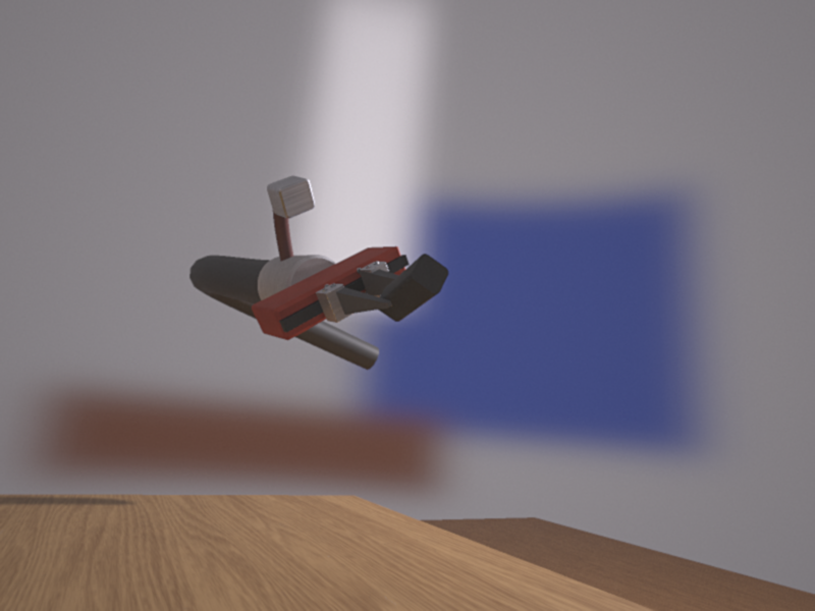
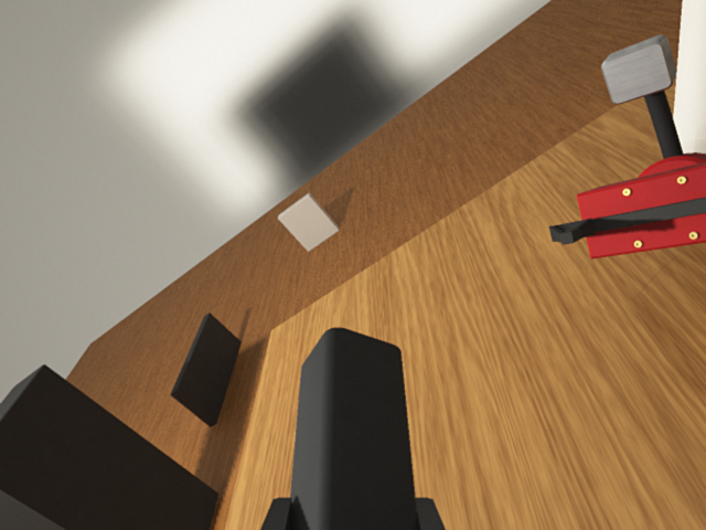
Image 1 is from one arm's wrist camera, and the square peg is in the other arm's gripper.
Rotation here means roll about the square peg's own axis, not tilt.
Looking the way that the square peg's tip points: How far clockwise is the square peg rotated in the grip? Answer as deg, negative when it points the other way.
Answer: 26

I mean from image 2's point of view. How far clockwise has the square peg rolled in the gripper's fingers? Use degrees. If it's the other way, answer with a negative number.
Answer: 26

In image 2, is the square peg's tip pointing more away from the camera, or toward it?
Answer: away

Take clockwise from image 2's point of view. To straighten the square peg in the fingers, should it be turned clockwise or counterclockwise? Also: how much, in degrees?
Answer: counterclockwise, 26°

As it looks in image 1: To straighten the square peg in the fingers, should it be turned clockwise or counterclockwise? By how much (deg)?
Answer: clockwise, 26°
